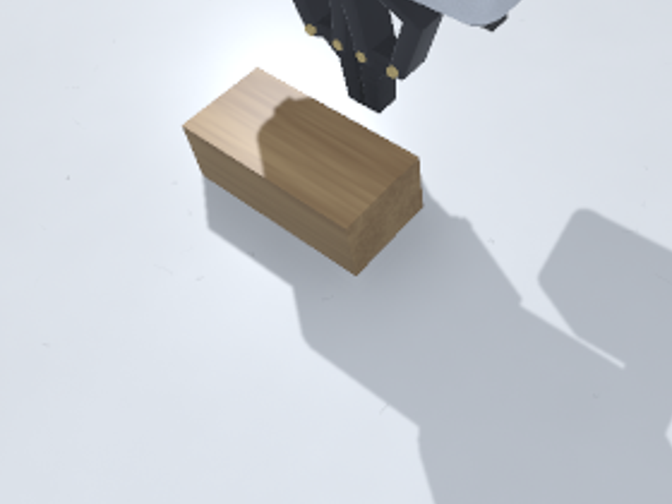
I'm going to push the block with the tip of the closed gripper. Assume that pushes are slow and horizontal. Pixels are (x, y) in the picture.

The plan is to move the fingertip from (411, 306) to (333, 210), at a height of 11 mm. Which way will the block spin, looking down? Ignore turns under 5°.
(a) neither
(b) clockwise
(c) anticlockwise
a
